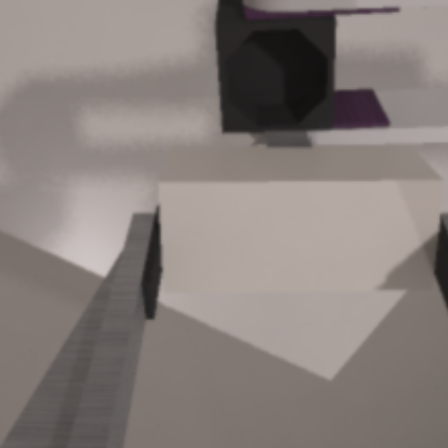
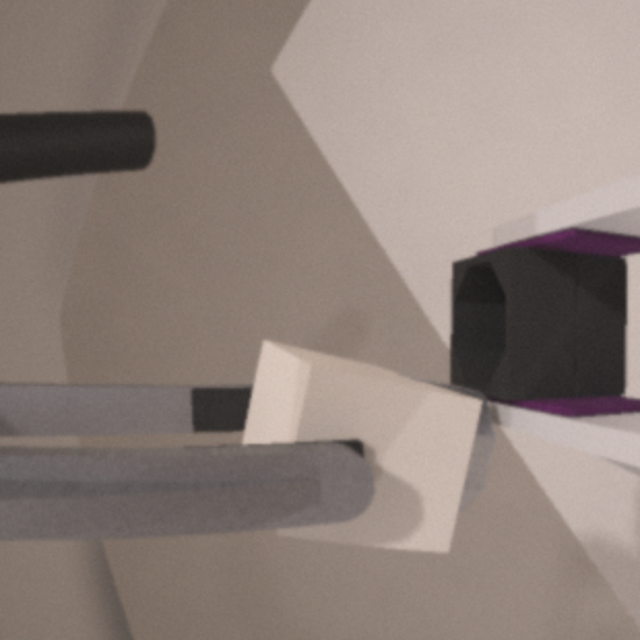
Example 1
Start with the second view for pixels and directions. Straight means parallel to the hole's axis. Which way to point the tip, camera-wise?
Toward the camera.

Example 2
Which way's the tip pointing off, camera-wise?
Away from the camera.

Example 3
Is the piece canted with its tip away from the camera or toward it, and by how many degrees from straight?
Tip away from the camera, 3°

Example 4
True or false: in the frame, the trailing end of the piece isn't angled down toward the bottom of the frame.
True

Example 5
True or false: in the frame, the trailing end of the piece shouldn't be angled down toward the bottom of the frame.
False

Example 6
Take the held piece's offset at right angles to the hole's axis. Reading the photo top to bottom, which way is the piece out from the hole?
Toward the bottom

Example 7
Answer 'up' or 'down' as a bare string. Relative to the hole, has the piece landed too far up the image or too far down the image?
down
